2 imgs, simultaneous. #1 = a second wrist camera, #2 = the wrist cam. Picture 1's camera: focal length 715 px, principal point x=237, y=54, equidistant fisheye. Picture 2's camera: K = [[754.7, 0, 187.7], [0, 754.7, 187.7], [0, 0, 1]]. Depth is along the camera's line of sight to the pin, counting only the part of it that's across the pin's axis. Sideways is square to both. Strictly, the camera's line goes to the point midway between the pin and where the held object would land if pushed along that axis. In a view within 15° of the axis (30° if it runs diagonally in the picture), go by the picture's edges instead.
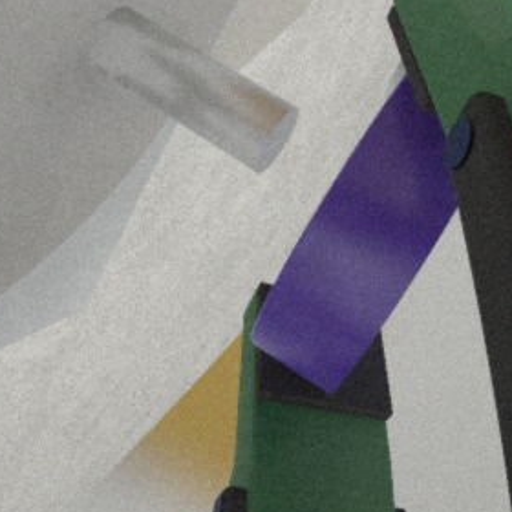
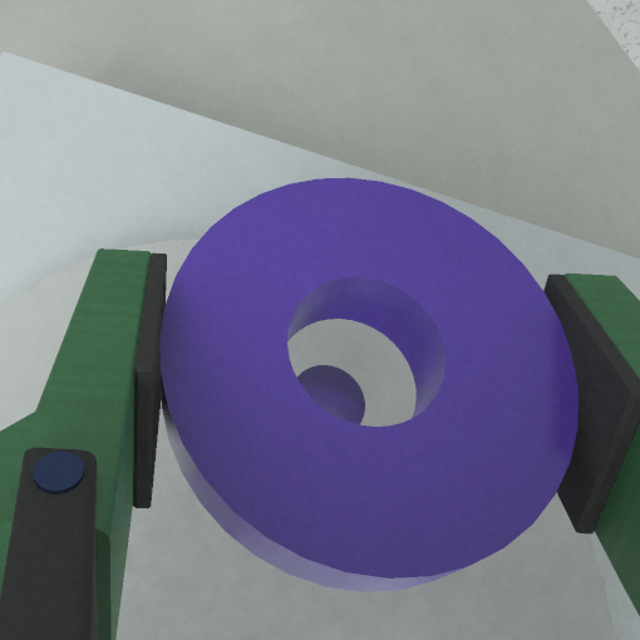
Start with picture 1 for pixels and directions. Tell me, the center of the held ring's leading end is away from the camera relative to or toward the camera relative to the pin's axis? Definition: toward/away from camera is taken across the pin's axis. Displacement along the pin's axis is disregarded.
Toward
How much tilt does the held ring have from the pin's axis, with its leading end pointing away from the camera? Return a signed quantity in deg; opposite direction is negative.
0
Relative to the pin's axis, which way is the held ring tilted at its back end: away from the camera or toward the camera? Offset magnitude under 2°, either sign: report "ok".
ok
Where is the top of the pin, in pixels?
x=278, y=140
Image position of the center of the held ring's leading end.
x=351, y=194
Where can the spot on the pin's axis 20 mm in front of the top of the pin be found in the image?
x=384, y=205
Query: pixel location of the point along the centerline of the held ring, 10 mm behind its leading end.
x=407, y=228
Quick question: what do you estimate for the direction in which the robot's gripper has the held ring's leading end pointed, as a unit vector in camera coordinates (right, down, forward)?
[-0.81, -0.48, 0.33]
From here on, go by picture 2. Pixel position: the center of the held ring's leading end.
x=345, y=383
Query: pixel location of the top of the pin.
x=327, y=401
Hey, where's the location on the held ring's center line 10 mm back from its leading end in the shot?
x=359, y=359
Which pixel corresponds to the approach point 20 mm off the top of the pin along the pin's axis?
x=351, y=356
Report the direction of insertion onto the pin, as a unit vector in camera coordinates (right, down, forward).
[-0.02, 0.56, 0.83]
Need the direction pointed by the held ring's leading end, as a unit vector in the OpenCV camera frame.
[-0.02, 0.56, 0.83]
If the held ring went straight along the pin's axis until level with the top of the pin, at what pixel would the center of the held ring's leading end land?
x=327, y=415
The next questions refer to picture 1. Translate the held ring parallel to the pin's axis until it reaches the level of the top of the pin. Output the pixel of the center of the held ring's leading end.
x=271, y=145
